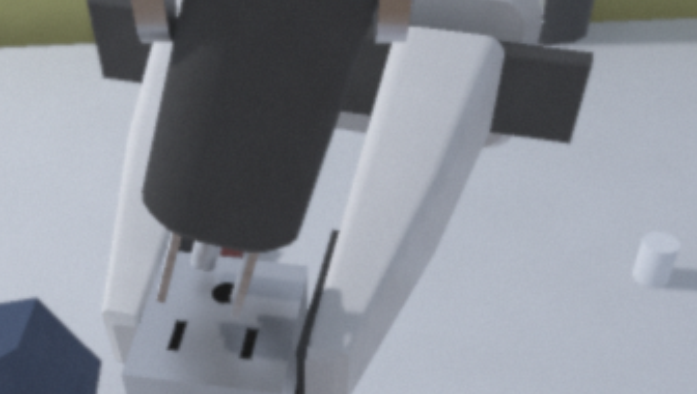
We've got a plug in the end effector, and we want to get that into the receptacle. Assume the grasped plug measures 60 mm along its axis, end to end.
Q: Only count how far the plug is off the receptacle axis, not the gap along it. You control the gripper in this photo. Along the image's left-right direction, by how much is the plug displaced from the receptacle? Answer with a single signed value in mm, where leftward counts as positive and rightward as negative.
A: +3 mm
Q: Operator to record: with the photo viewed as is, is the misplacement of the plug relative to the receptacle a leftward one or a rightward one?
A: Leftward
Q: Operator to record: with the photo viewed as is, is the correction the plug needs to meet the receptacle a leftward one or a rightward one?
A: Rightward
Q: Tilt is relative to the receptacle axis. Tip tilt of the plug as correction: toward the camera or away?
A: As correction, the tip should be tilted 10° away from the camera.
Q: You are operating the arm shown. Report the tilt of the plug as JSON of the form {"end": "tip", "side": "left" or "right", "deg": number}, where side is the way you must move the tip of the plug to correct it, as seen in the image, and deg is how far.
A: {"end": "tip", "side": "right", "deg": 18}
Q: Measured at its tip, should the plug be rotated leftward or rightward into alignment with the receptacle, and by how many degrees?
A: Rightward, 18°
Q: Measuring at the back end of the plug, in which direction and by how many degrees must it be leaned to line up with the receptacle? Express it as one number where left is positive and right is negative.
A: +18°
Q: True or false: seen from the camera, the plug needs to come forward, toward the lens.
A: True
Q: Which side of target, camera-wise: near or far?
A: Far.
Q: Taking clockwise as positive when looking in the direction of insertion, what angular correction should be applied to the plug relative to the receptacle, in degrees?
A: 9°
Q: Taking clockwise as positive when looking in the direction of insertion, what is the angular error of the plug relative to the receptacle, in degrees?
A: -9°
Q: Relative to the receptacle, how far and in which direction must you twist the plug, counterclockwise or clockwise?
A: Twist it 9° clockwise.
